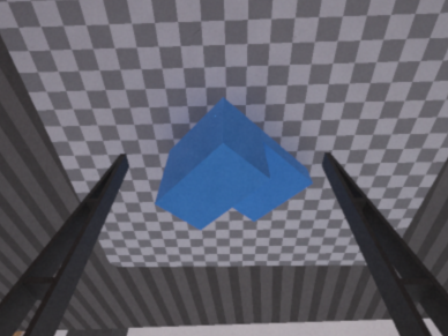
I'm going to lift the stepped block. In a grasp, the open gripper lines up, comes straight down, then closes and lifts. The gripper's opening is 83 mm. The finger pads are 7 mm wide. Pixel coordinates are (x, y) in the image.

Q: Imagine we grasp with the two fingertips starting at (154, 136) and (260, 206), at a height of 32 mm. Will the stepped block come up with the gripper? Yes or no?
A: Yes
